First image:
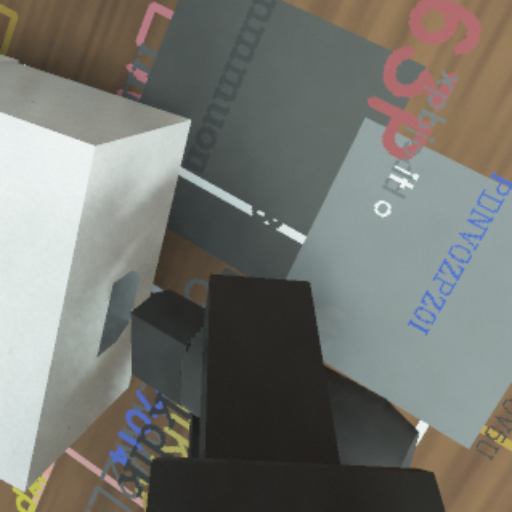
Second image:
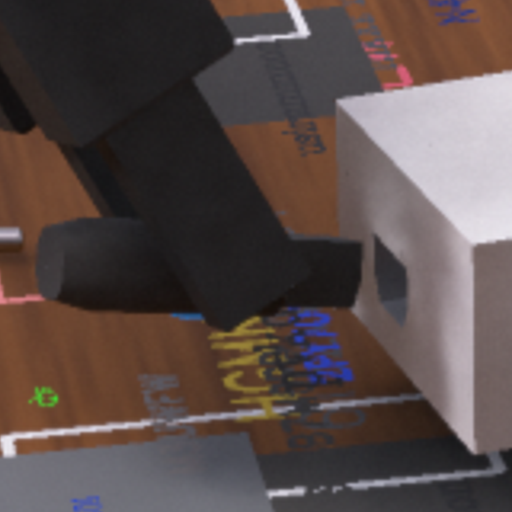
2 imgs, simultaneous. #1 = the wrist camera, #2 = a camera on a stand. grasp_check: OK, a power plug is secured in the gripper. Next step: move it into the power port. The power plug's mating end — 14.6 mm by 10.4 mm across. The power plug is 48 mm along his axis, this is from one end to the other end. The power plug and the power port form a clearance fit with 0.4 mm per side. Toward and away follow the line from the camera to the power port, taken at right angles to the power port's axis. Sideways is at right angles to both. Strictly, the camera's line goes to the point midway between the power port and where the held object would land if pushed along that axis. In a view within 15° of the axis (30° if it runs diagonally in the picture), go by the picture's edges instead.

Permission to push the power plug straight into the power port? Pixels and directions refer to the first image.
No. Swing the power plug's back end 6° toward the top of the picture and 11° away from the viewer, pivoting on its leading end. Twist it 18° clockwise, as seen from its back end. Shift the power plug 1 mm toward the top of the picture and 4 mm away from the viewer. Then push it straight in.
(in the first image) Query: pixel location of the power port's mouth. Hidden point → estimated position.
[120, 308]
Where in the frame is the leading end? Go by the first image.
[150, 326]
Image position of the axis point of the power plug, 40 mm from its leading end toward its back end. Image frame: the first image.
[351, 446]
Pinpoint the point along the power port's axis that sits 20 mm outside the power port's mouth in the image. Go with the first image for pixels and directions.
[215, 350]
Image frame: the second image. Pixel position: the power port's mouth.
[390, 283]
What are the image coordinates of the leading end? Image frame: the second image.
[344, 272]
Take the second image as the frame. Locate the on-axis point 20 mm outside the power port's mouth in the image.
[269, 304]
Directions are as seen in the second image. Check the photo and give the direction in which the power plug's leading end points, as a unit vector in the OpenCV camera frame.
[0.95, 0.00, 0.32]
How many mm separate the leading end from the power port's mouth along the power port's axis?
8 mm
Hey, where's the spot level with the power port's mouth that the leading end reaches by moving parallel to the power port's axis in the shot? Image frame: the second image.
[394, 263]
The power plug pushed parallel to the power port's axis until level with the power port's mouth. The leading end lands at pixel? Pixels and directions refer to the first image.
[111, 309]
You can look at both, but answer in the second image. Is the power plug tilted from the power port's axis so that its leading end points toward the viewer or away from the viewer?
Away
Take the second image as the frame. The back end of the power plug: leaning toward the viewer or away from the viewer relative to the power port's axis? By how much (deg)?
Toward, 6°
